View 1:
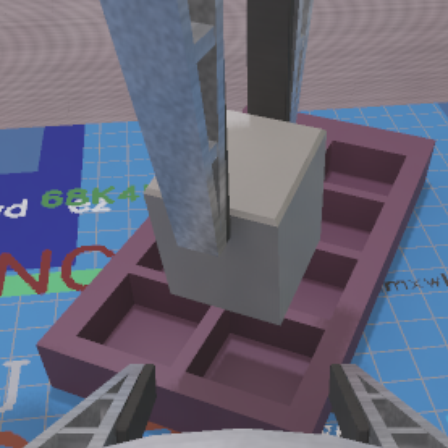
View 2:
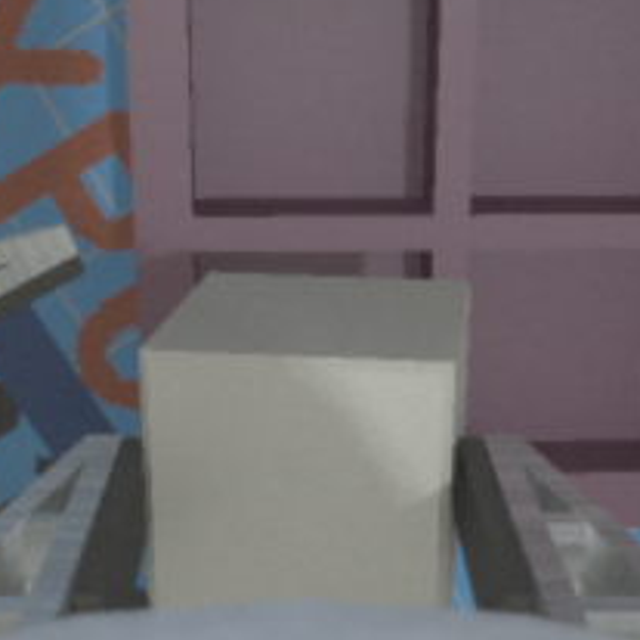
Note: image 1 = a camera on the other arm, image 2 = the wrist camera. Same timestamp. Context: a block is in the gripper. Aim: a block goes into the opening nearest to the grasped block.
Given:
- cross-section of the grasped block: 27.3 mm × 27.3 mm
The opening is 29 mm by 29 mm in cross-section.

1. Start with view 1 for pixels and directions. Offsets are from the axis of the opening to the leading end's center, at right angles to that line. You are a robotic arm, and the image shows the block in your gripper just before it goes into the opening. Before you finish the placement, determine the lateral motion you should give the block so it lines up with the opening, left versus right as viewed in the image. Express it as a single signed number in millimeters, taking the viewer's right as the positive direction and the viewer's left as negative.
+3.1 mm

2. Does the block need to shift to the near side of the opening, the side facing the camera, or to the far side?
near

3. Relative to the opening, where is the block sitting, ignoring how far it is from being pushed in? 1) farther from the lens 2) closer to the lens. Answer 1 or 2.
1

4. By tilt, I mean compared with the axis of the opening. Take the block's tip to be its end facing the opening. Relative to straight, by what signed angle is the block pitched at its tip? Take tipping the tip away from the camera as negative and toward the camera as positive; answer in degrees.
-10°

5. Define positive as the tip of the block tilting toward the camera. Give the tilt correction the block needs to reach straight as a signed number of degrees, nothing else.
10

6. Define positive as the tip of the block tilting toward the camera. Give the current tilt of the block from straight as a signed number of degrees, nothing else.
-10

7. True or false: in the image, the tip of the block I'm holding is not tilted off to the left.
True

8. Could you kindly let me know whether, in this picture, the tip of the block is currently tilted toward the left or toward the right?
The tip is tilted toward the right.

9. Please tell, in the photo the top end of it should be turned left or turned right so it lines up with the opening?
right
